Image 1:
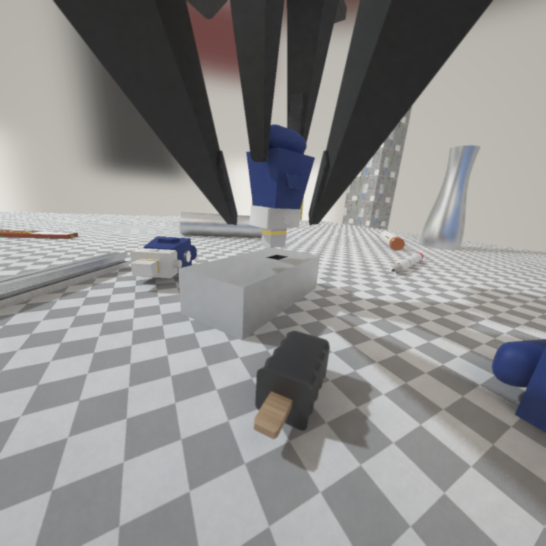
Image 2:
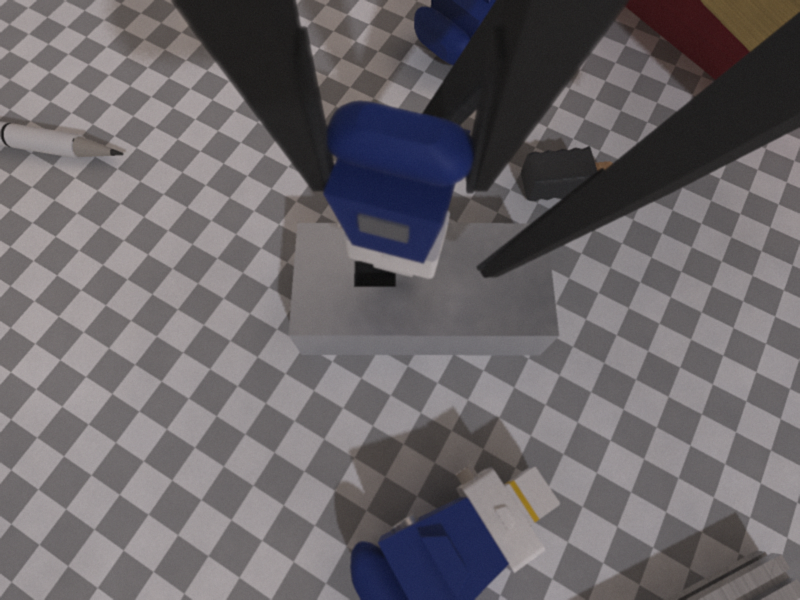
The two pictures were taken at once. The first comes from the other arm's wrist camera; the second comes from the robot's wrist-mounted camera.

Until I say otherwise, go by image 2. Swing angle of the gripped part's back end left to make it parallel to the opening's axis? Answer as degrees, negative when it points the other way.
1

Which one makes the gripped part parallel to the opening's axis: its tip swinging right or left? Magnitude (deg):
1 degree right

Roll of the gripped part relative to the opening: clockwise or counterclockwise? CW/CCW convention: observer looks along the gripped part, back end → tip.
Clockwise

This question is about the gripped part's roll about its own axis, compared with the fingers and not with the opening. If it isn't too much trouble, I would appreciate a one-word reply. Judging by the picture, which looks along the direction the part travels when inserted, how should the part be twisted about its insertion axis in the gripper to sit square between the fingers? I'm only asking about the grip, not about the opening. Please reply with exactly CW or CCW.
CCW

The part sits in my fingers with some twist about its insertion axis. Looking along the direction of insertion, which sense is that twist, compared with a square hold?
Clockwise

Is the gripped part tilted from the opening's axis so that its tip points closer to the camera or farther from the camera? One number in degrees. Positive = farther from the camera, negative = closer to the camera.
-2

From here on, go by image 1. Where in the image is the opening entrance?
[277, 257]

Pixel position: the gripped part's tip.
[273, 246]

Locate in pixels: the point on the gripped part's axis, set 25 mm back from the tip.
[277, 197]

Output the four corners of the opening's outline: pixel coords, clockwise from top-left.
[266, 257], [276, 254], [287, 256], [277, 259]

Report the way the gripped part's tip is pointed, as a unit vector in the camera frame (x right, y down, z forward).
[-0.08, 0.95, 0.31]

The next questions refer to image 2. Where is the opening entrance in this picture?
[375, 273]

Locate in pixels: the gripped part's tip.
[396, 261]

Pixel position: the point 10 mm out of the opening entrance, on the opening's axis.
[373, 259]

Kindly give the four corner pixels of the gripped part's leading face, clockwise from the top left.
[381, 246], [417, 256], [411, 277], [374, 267]

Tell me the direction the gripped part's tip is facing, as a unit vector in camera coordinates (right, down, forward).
[-0.02, 0.38, 0.92]

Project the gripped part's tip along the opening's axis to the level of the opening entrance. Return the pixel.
[396, 272]

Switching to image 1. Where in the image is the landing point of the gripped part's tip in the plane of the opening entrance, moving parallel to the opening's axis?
[272, 259]

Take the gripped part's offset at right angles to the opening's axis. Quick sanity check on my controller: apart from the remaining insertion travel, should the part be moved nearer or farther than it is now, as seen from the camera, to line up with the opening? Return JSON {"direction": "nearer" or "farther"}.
{"direction": "farther"}
